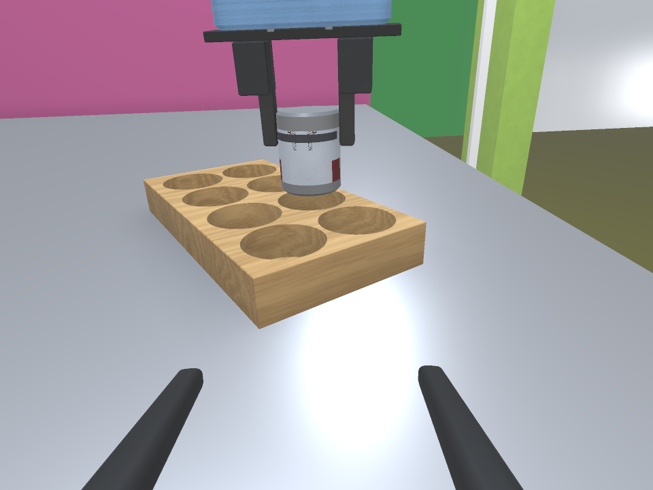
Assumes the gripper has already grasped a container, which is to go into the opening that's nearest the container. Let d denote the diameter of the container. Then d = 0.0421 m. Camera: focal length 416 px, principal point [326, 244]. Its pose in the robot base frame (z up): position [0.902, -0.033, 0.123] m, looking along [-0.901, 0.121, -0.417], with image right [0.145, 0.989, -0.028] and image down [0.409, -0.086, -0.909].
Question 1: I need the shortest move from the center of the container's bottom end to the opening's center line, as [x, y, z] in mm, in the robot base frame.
[1.1, -0.3, 0.0]
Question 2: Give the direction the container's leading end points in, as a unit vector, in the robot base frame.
[0.00, 0.00, -1.00]
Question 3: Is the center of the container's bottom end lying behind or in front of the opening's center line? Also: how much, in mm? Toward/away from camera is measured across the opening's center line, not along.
Can't tell exactly from this view: somewhere between 6.0 mm in front and 4.0 mm behind. I'd look again from closer, or from another side.
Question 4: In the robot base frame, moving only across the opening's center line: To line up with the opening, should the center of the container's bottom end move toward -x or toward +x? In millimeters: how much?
1.1 mm +x
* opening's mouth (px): [311, 198]
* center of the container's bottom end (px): [311, 187]
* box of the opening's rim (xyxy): [277, 188, 345, 210]
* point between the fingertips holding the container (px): [309, 144]
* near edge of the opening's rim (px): [312, 210]
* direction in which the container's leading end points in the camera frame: [0.03, 0.91, 0.42]
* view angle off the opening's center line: 72 degrees
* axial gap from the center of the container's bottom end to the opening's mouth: 7.7 mm
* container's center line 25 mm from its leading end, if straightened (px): [309, 152]
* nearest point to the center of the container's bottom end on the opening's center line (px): [311, 188]
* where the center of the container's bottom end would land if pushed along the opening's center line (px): [311, 198]
